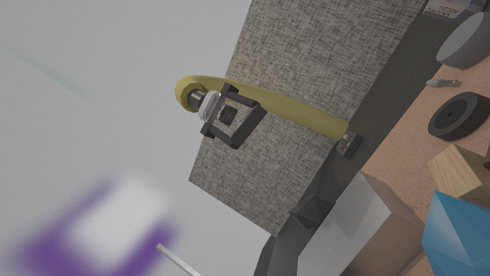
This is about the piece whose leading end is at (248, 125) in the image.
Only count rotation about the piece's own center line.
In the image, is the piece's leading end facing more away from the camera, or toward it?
Toward
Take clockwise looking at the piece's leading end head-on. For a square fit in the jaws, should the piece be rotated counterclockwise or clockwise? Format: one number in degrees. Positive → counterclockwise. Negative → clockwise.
11
